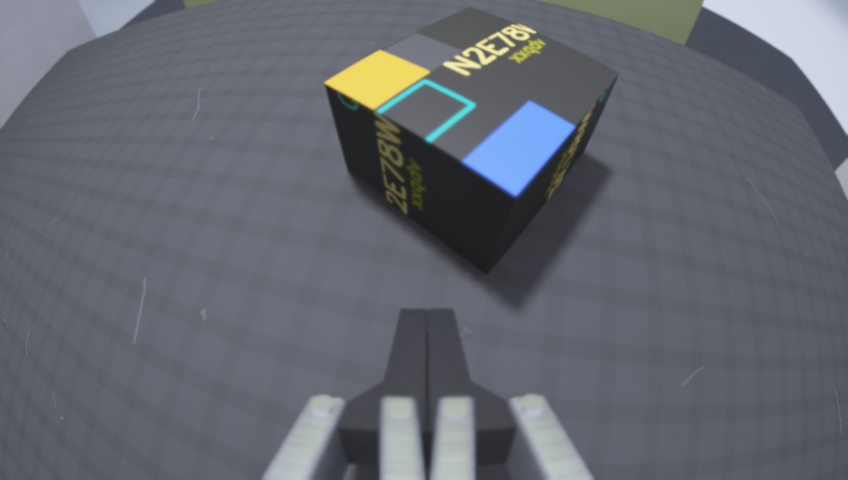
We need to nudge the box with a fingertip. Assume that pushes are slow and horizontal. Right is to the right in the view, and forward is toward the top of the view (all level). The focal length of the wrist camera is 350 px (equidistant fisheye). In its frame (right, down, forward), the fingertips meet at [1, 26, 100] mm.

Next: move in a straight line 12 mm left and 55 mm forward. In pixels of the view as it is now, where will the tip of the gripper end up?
[392, 180]

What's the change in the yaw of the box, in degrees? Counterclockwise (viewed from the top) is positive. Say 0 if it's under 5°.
-17
